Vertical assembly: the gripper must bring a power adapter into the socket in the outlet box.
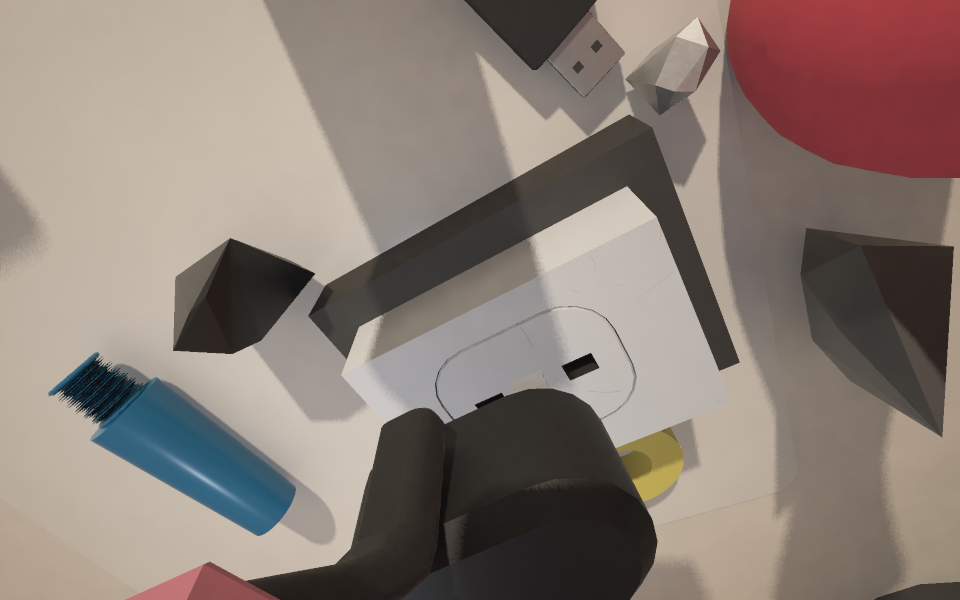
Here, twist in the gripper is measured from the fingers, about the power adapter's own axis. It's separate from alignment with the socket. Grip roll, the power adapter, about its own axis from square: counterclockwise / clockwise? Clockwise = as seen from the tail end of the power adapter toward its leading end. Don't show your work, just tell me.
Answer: clockwise
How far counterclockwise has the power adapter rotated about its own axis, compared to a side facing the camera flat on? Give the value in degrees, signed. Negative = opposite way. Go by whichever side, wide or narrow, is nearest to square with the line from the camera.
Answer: 21
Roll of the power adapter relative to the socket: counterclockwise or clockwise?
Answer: clockwise
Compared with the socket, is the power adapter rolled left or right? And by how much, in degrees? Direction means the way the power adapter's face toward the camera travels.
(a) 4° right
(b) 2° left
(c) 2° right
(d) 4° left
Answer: a
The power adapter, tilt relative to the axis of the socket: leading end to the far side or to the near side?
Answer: far side
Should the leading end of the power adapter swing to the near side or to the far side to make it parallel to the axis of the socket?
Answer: near side
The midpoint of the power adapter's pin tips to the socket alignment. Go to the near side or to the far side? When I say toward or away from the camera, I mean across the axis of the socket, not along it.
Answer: far side
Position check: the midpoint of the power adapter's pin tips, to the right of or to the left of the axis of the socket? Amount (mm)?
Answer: left, 12.3 mm
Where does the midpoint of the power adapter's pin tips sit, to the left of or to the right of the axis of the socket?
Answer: left
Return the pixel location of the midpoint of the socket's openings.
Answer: (535, 386)
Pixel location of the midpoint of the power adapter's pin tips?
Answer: (478, 406)
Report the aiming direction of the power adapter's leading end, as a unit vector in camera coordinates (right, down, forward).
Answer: [-0.06, -0.34, 0.94]
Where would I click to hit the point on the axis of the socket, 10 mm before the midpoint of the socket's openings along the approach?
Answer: (541, 418)
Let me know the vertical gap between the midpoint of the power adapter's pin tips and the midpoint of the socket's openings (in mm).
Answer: 12.9 mm
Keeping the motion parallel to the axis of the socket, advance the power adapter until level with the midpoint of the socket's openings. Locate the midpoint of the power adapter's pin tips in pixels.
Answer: (477, 366)
